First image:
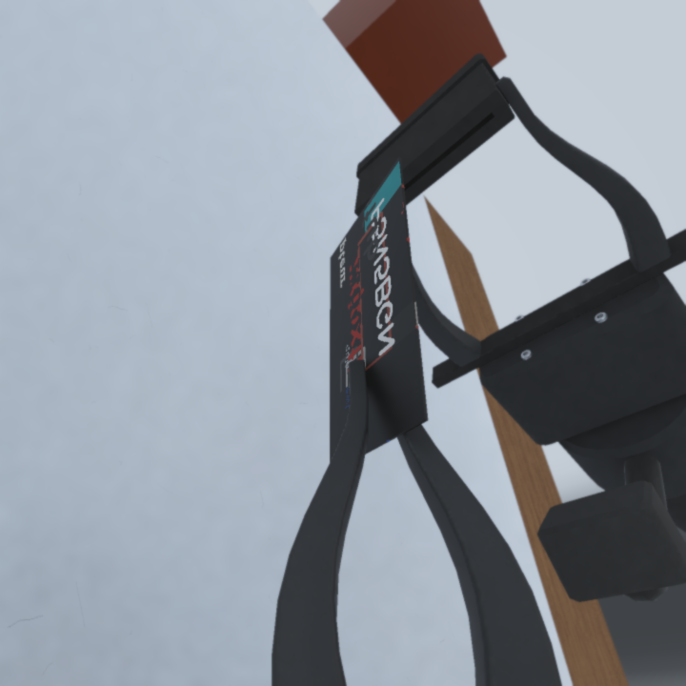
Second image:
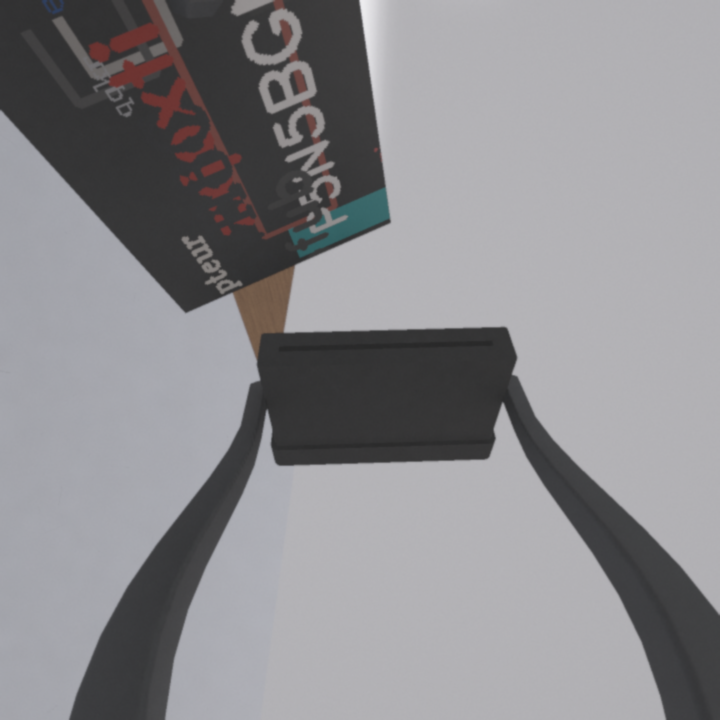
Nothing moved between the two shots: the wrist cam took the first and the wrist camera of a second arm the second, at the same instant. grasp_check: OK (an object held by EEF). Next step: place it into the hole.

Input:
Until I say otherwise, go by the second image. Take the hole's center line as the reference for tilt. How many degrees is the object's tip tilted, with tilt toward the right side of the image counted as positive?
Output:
9°

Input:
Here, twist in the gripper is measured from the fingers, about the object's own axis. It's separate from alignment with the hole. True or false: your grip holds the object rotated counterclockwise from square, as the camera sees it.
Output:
False

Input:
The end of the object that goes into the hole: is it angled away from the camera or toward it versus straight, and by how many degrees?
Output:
Away from the camera, 16°

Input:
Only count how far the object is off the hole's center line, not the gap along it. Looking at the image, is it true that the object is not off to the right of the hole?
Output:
Yes

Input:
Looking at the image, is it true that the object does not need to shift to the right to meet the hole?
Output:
No

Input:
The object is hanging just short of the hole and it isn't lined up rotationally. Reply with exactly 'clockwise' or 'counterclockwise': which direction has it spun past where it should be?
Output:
counterclockwise

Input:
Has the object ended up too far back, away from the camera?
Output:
Yes

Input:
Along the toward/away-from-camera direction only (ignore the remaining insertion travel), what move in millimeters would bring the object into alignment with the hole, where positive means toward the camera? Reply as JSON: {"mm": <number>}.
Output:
{"mm": 10}
